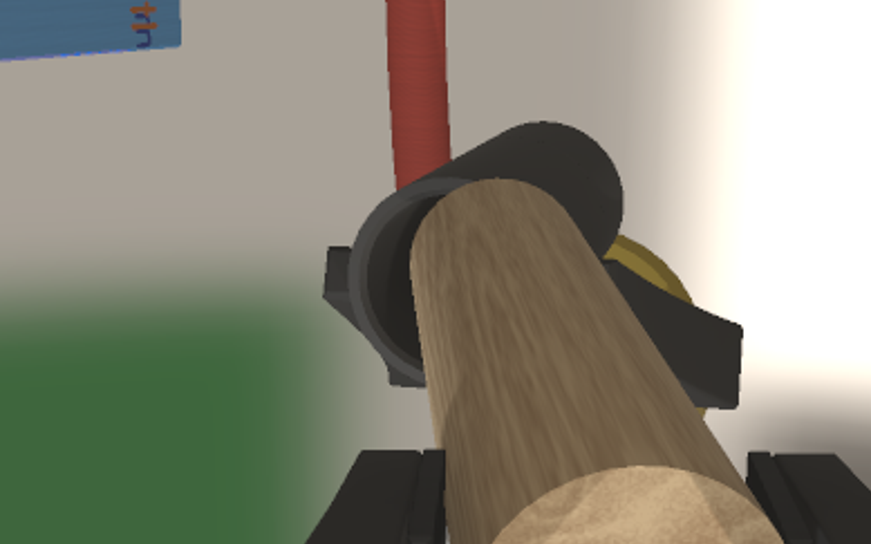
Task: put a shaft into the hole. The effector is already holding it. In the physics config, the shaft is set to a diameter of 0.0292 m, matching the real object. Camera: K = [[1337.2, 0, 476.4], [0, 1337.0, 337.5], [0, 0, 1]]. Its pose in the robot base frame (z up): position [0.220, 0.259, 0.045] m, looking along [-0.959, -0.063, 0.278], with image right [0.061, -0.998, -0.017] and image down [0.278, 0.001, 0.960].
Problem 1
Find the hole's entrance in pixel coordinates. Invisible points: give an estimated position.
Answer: (451, 285)
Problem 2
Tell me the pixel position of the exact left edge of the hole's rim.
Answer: (364, 280)
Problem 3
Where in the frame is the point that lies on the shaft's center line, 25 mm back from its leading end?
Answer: (513, 308)
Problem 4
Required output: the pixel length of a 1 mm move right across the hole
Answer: 5.2
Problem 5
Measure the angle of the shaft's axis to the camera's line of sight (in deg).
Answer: 16
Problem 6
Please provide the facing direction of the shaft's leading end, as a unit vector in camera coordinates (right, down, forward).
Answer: [-0.09, -0.32, 0.94]
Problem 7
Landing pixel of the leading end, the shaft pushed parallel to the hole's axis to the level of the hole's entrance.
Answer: (519, 242)
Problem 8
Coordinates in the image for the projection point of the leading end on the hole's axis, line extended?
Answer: (424, 309)
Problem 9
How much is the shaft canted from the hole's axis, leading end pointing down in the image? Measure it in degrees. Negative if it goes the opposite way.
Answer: -3
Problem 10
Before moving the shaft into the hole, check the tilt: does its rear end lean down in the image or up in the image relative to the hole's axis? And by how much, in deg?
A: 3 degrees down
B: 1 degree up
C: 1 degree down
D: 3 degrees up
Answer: A
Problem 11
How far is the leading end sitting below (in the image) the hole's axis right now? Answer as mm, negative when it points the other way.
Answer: -8.7
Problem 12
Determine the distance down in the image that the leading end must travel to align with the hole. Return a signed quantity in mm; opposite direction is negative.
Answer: 8.7
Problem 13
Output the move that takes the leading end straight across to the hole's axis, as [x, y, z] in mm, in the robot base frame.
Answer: [-3.6, 12.0, 8.9]
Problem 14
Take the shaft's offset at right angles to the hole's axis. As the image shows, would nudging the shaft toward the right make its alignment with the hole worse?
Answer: Yes
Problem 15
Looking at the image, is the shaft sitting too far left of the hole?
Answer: No
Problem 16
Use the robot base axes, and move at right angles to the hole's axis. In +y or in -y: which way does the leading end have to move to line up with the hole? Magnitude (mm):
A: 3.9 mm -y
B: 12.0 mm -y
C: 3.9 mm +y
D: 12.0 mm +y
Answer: D
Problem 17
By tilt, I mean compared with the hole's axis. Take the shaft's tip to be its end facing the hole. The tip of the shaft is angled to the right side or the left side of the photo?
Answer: It is angled to the left side.
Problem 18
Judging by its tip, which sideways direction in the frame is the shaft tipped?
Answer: Left
